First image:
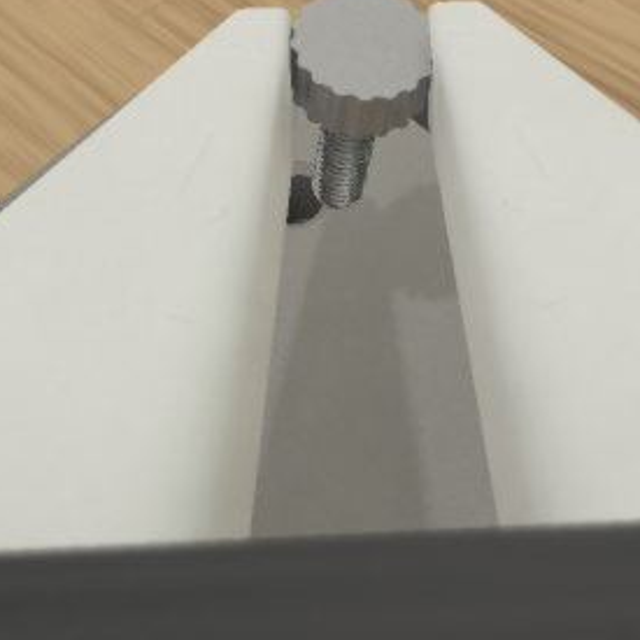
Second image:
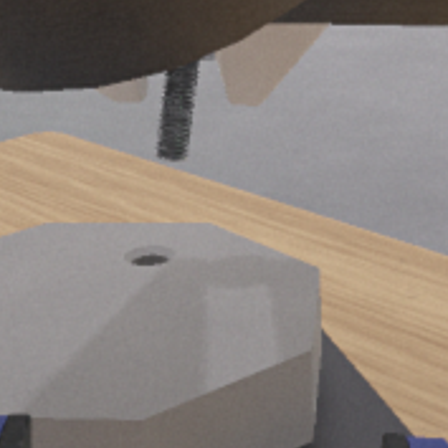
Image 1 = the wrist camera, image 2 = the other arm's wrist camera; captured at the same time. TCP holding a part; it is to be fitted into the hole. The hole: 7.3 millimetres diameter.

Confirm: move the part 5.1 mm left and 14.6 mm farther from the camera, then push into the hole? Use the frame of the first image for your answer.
Not yet. Tilt the part's top 11° left, pivoting on its tip. Then make that move, and guide it straight in.
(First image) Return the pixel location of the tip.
x=338, y=186
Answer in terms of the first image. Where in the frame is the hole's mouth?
x=295, y=193
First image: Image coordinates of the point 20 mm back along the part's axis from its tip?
x=359, y=68
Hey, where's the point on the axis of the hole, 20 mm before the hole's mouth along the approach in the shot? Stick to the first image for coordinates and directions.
x=279, y=106
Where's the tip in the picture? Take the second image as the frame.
x=170, y=156
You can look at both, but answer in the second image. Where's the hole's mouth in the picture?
x=149, y=255
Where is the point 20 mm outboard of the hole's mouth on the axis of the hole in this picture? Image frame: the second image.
x=142, y=154
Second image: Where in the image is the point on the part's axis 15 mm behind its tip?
x=182, y=70
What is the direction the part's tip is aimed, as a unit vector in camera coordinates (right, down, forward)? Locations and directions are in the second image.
[-0.13, 0.90, 0.41]
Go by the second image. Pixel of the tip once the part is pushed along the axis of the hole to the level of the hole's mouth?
x=178, y=284
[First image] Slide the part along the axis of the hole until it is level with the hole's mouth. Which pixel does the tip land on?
x=352, y=290
